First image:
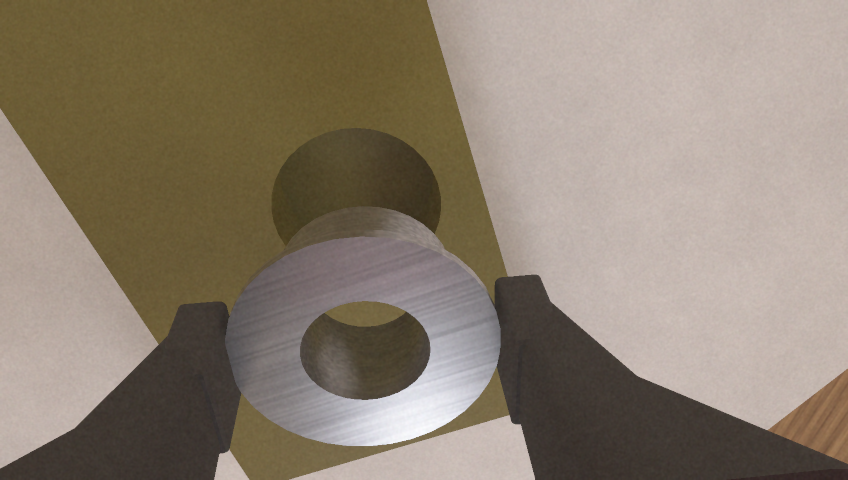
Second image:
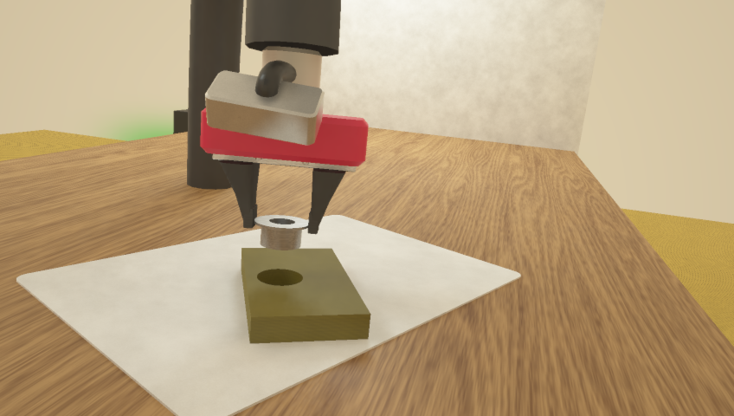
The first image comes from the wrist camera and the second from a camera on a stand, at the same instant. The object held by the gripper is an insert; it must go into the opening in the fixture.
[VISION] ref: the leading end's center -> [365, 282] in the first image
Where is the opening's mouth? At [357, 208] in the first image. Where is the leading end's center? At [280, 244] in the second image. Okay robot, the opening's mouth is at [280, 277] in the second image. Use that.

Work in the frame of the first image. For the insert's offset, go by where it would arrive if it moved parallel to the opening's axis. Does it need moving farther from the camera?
No.
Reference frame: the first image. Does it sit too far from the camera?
Yes.
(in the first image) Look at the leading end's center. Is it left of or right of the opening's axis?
right
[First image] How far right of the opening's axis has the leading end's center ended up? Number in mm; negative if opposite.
2
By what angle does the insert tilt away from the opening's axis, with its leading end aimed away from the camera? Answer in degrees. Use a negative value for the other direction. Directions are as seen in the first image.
-3
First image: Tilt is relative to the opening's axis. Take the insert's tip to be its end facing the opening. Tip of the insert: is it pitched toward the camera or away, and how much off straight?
Toward, 3°
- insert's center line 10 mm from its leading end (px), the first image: [365, 317]
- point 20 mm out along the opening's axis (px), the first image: [356, 256]
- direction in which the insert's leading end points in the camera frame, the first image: [-0.08, -0.53, 0.85]
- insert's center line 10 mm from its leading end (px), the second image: [281, 232]
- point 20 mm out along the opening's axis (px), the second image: [281, 253]
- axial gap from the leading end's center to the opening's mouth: 26 mm
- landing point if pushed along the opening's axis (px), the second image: [278, 275]
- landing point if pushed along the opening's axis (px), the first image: [364, 217]
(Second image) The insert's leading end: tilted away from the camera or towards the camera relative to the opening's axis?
towards
